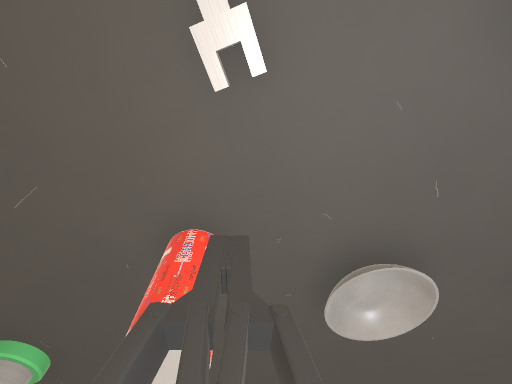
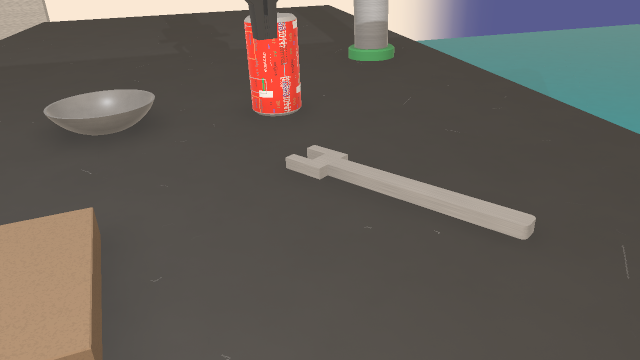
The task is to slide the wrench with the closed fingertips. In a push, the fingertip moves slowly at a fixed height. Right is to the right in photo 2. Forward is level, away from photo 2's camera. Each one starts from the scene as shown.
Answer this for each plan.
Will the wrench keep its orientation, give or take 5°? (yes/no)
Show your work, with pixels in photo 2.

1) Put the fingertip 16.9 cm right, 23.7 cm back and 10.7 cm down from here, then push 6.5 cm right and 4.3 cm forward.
Center of mass: [386, 183]
Path: [486, 241] to [554, 209]
Looking along the push, its line passes 11.5 cm right of the center of mass.
Pushing on the right turns it counterclockwise.
Answer: no

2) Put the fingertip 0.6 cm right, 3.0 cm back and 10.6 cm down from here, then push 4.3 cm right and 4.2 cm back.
Center of mass: [386, 183]
Path: [276, 143] to [315, 156]
Looking along the push, its line passes 0.3 cm left of the center of mass.
That leaves almost no lever to turn it.
Answer: yes
